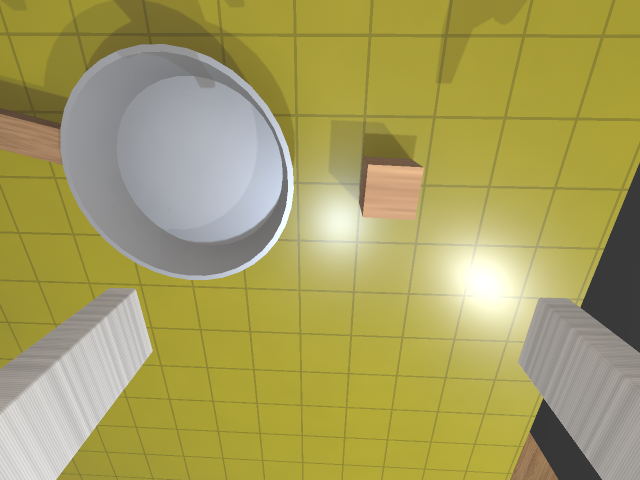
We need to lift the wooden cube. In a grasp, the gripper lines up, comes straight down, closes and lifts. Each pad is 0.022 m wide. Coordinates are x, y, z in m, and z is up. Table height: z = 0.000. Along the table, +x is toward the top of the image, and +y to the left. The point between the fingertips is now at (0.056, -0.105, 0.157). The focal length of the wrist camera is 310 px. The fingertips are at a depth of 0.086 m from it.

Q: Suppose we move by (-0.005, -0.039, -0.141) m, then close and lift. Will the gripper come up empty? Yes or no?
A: No
